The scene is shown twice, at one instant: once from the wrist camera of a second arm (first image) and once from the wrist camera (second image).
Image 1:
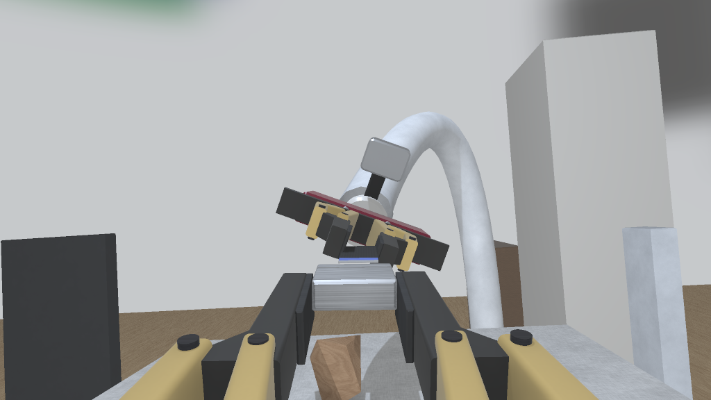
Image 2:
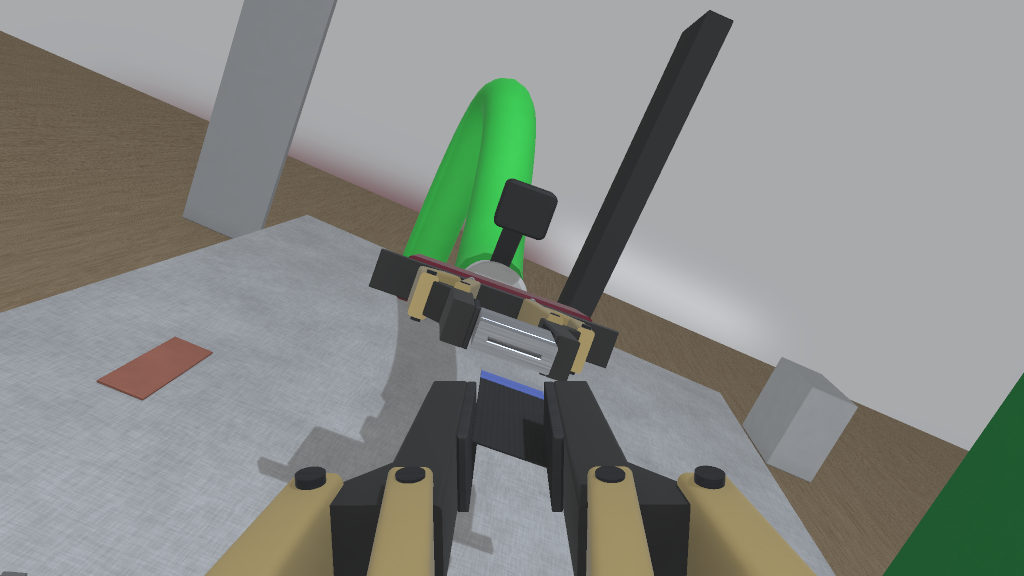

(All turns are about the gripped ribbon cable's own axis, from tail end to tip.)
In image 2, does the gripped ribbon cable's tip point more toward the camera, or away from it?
Away

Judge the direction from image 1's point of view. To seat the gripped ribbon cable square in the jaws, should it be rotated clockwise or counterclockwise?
Clockwise
